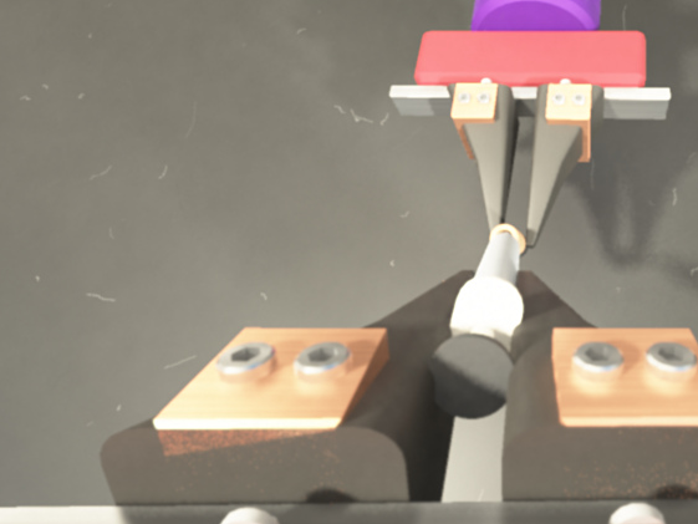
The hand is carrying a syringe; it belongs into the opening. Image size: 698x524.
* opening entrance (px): (504, 238)
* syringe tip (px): (506, 238)
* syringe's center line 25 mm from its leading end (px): (502, 253)
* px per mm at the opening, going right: 2.7
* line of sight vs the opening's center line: 15 degrees
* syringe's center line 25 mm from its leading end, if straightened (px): (487, 227)
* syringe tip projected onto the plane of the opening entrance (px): (515, 243)

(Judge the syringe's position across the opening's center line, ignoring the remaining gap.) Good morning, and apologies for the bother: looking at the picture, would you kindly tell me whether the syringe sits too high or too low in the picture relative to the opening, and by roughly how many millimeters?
Too low, by 2.1 mm

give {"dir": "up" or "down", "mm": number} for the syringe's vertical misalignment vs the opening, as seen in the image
{"dir": "down", "mm": 2.1}

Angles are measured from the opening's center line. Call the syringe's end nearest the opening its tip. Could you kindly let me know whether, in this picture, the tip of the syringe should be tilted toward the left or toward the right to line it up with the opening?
The tip should be tilted toward the right.

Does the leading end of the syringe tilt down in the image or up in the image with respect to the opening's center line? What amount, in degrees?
17 degrees up

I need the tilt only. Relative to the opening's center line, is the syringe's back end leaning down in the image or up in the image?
down
